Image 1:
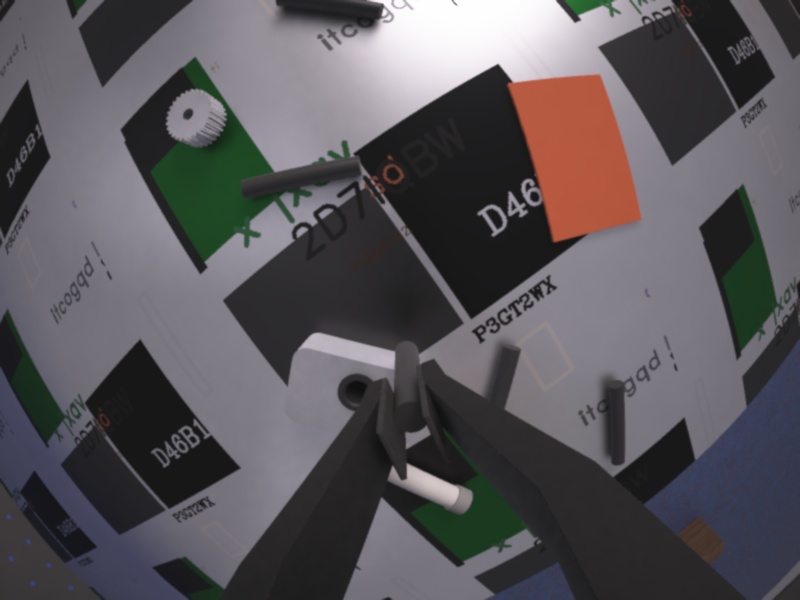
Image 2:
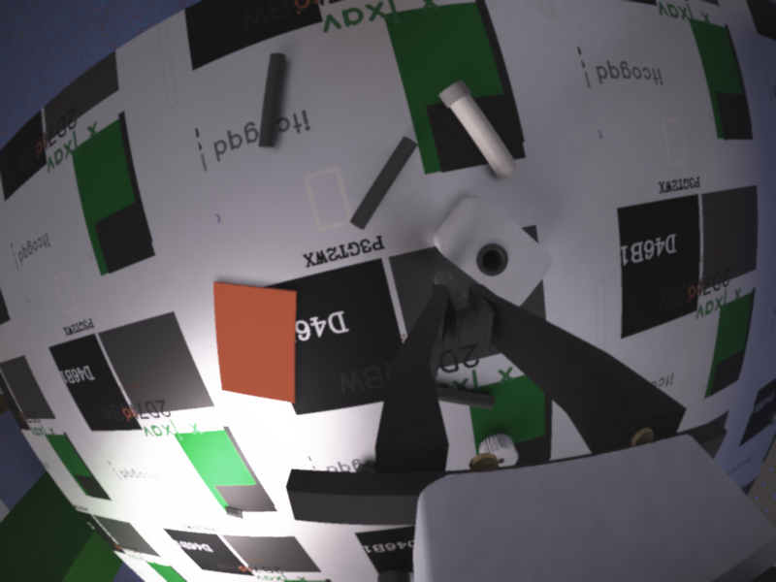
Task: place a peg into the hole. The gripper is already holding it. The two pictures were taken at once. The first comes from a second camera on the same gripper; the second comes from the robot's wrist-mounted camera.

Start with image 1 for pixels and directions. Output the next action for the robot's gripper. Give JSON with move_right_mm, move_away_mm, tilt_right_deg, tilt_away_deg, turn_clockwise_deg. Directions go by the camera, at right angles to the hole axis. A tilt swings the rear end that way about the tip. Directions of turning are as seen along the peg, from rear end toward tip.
{"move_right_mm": -21.2, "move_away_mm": 25.5, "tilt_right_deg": 0, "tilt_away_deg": 0, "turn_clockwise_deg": 0}
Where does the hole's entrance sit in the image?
(357, 393)
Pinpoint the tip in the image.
(406, 352)
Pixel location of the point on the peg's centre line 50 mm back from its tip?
(409, 396)
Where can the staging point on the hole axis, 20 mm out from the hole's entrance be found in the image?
(352, 411)
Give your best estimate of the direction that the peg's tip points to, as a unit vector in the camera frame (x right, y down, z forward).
[0.00, -0.17, 0.99]
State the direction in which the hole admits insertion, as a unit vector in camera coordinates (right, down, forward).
[0.00, -0.17, 0.99]
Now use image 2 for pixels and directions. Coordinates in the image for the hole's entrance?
(492, 260)
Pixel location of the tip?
(443, 279)
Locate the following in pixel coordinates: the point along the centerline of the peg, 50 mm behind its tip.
(458, 307)
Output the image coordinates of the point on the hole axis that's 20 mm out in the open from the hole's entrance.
(502, 267)
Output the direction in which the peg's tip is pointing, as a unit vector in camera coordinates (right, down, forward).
[0.00, -0.29, 0.96]
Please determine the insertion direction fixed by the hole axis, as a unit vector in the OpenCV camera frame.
[0.00, -0.29, 0.96]
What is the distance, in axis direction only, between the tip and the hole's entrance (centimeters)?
0.20 cm
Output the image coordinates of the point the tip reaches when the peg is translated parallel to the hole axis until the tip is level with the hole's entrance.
(442, 278)
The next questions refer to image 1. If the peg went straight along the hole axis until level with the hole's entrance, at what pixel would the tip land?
(406, 350)
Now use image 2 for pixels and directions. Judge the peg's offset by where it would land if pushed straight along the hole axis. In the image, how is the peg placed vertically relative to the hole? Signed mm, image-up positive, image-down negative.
-11.8 mm
